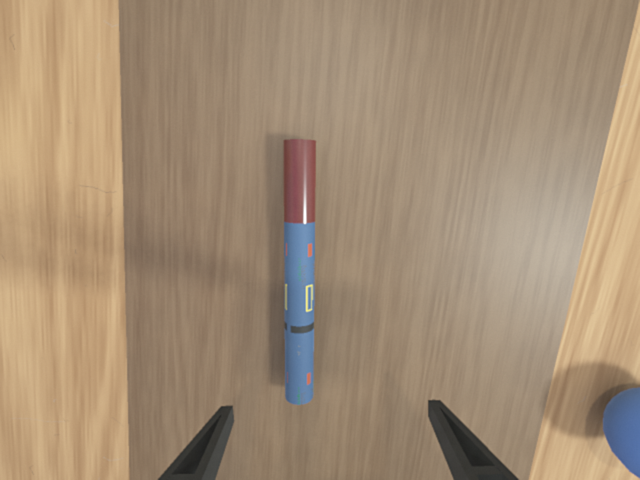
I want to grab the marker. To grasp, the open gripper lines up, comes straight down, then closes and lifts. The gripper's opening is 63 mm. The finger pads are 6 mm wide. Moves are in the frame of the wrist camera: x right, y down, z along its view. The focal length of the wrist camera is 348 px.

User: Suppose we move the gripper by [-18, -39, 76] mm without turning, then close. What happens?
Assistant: It's held firmly, and lifts cleanly.
